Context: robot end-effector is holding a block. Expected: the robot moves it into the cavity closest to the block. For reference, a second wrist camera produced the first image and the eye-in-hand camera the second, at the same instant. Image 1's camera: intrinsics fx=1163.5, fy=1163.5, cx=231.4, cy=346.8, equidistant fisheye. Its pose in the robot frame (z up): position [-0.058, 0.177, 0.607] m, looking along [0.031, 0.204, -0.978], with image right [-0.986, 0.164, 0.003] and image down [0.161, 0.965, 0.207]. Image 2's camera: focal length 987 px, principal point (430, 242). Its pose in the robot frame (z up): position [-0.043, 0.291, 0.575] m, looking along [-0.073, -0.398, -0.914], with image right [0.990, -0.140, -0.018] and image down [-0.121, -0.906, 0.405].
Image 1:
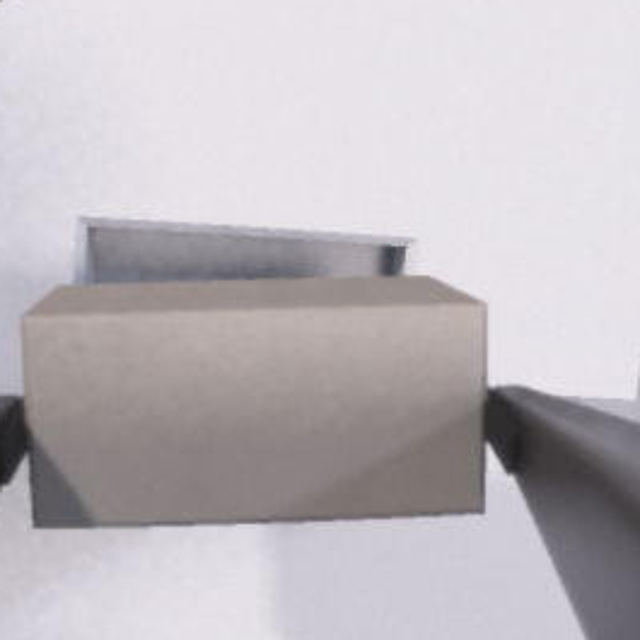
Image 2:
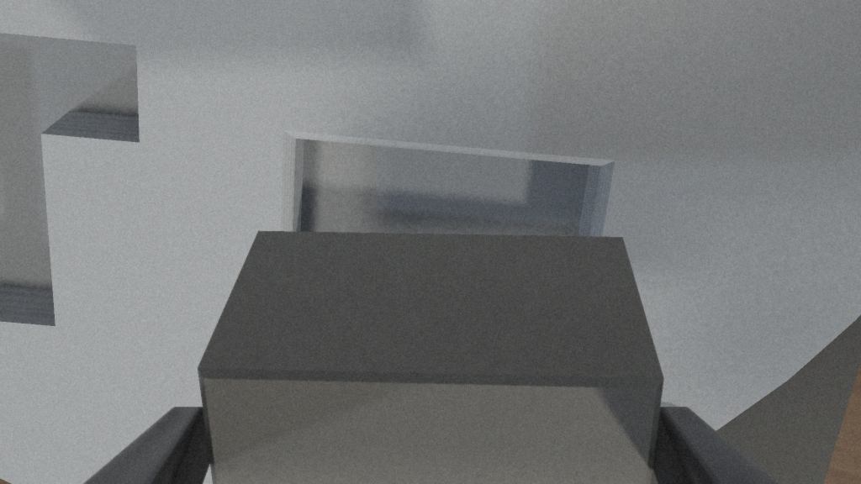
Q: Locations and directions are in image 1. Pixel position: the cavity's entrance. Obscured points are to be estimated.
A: (242, 315)
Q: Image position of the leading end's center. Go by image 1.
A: (246, 365)
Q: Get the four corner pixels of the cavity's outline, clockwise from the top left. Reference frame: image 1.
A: (86, 227), (408, 248), (393, 401), (79, 381)
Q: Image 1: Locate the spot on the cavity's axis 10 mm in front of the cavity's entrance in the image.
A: (243, 325)
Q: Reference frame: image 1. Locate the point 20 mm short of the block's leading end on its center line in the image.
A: (251, 389)
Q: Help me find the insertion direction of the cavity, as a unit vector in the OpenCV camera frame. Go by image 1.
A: [0.00, -0.21, 0.98]
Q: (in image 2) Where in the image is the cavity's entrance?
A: (442, 225)
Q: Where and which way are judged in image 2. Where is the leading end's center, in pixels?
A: (439, 304)
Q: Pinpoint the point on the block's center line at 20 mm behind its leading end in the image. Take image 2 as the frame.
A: (434, 374)
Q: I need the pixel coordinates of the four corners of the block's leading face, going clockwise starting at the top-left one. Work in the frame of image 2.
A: (265, 233), (615, 239), (603, 371), (277, 364)
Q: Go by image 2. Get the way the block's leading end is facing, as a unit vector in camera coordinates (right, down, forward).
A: [0.04, -0.45, 0.89]
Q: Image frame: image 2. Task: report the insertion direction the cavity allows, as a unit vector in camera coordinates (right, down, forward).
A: [0.02, -0.40, 0.91]
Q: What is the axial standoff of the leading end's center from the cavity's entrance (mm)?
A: 36
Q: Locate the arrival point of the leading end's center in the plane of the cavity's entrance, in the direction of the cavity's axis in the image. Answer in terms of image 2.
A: (441, 219)
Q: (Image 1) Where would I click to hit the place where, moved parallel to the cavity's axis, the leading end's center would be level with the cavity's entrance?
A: (243, 322)
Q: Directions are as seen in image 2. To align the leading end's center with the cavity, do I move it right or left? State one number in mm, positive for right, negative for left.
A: 0
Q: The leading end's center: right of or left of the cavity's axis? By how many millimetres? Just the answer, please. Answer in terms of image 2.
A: 0 mm
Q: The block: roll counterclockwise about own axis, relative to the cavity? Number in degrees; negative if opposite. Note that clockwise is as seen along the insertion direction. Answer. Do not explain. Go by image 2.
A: +5
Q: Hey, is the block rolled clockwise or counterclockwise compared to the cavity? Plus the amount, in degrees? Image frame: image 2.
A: 5° counterclockwise
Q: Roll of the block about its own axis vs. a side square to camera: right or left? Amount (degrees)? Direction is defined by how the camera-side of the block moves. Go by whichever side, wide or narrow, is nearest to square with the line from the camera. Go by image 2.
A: 3° left
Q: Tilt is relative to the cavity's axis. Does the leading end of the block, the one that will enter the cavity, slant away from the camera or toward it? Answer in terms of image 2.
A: toward
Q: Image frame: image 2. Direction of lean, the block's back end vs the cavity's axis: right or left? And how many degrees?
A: 1° left
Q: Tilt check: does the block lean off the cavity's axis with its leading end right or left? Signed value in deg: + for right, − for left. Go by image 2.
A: +1
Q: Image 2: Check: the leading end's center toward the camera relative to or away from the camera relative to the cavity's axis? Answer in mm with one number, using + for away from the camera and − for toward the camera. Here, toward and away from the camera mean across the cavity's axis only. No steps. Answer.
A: -1
